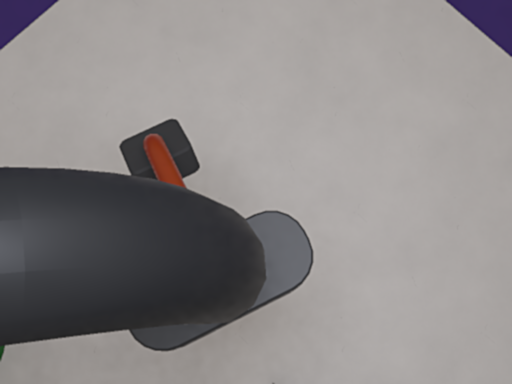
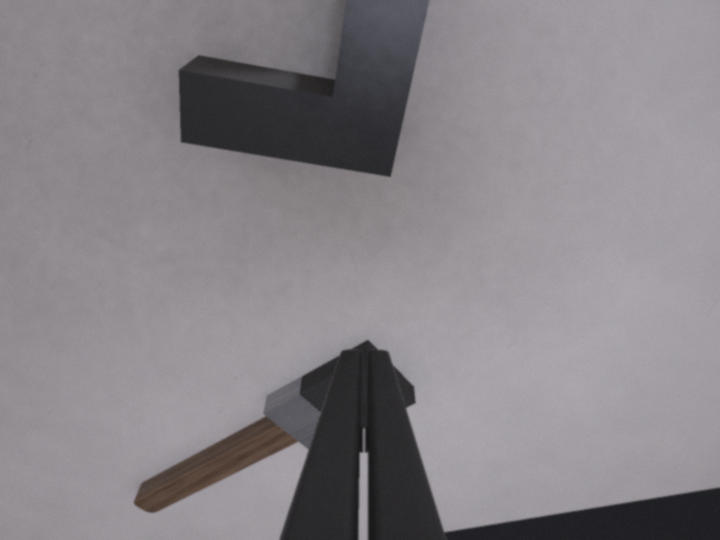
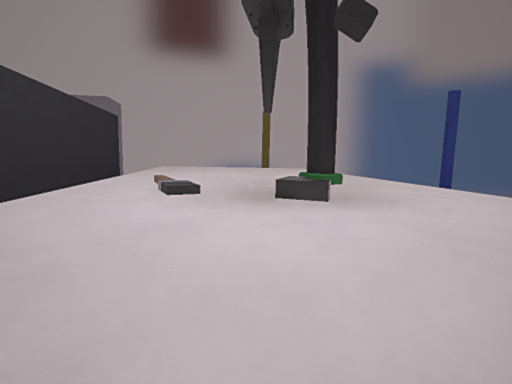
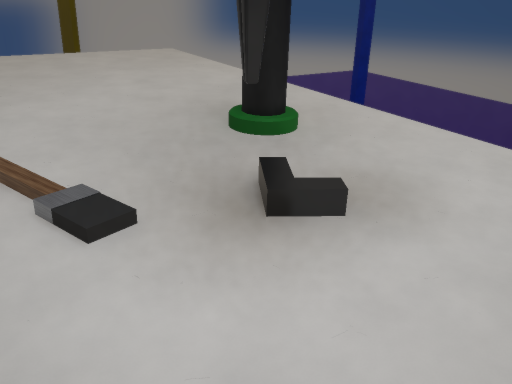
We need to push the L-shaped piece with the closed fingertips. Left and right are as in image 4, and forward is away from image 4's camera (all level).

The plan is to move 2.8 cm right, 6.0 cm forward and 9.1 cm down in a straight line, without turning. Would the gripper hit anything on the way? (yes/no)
yes
